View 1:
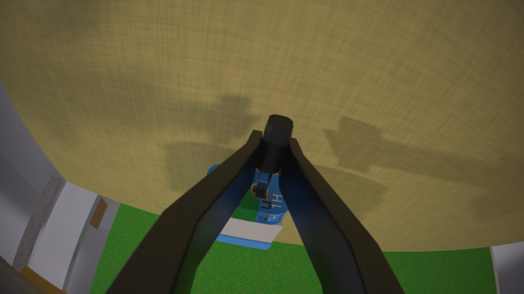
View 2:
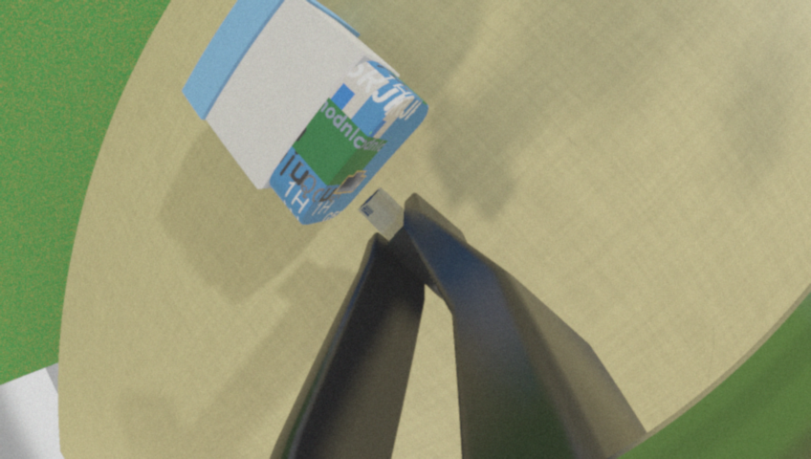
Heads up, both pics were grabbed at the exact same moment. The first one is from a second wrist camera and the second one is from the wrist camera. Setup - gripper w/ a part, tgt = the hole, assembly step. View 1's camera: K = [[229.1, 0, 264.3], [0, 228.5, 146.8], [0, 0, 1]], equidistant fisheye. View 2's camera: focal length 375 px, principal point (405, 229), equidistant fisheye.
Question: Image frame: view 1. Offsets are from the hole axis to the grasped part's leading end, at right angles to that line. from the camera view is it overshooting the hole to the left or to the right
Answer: to the left

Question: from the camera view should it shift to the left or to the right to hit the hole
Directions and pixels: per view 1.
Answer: to the right

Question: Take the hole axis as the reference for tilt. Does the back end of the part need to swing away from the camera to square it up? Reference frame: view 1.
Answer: No

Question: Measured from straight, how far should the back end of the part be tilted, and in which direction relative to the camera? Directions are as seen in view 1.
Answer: 11°, toward the camera

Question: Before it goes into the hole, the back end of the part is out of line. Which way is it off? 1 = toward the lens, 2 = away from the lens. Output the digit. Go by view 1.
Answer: 2
